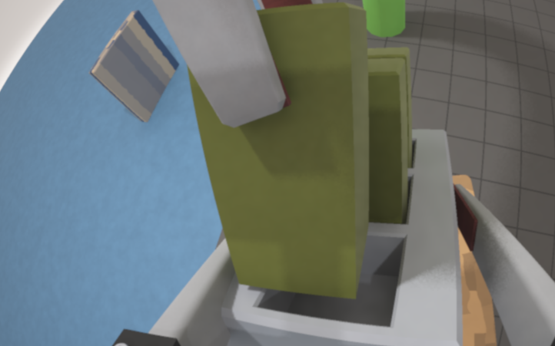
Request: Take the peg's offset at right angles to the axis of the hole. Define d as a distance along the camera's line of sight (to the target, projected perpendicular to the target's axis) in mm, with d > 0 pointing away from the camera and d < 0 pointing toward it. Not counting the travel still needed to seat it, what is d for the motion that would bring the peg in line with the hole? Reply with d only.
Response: -7.4

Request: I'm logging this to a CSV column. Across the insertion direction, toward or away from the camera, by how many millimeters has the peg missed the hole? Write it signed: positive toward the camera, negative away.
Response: -7.4

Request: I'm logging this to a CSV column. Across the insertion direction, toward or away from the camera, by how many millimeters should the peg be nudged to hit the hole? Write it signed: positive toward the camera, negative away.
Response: 7.4

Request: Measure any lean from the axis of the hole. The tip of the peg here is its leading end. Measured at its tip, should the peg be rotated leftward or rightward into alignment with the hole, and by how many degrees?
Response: Rightward, 3°

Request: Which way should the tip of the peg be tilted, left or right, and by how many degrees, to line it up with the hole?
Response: Right, 3 degrees

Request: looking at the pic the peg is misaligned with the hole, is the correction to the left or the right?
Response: to the right

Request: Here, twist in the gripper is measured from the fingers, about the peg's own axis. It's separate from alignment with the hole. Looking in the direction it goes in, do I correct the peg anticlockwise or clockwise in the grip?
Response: clockwise

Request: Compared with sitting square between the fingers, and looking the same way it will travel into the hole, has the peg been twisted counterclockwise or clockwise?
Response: counterclockwise

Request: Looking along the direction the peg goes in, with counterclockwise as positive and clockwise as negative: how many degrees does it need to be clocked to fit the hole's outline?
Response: -4°

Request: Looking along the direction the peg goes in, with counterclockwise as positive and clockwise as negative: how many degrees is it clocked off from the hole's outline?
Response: 4°

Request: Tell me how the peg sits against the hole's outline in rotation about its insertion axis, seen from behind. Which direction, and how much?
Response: Counterclockwise, 4 degrees
